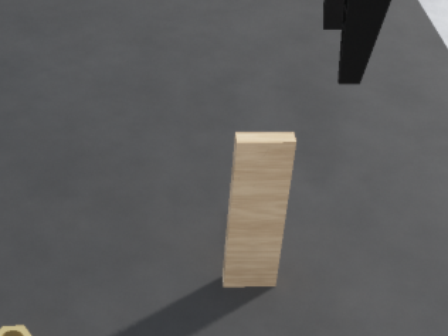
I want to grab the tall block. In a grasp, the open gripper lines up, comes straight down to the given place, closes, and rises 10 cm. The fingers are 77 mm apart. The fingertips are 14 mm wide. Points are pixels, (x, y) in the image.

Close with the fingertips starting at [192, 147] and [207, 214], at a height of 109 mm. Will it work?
No.
